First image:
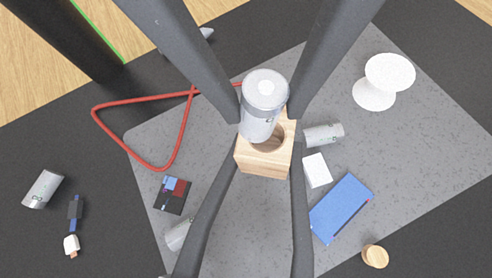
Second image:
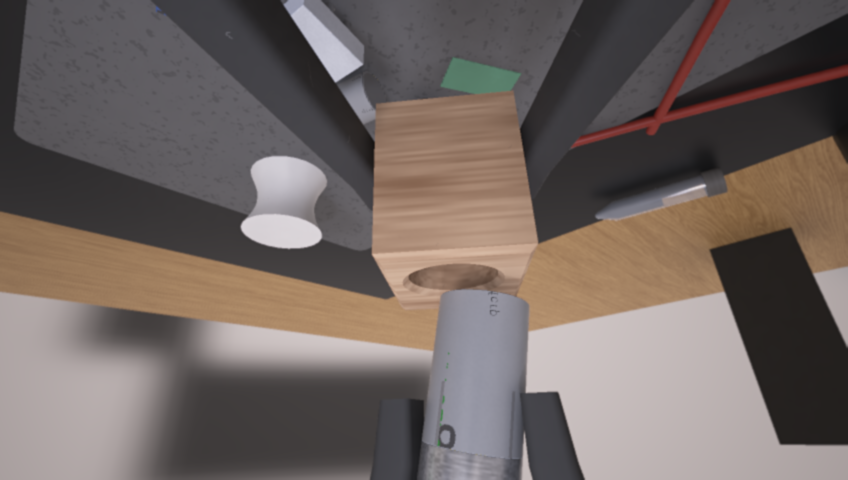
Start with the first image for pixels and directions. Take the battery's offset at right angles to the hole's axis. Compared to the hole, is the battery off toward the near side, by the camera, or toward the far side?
Toward the far side, 4.1 mm.
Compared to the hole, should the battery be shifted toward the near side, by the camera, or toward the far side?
Toward the near side, 4.1 mm.
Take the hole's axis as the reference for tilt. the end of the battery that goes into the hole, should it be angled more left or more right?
right
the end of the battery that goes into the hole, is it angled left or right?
left
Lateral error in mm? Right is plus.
-7.8 mm
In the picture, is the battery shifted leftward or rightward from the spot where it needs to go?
It's shifted leftward.
